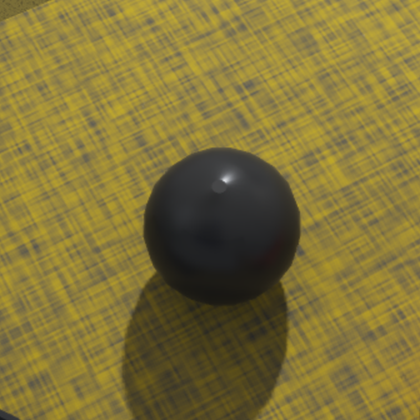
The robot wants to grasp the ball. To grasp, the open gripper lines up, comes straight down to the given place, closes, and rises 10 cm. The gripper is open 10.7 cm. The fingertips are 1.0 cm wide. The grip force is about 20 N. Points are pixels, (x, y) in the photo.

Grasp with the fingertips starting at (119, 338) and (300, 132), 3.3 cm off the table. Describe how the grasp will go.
It's held firmly, and lifts cleanly.
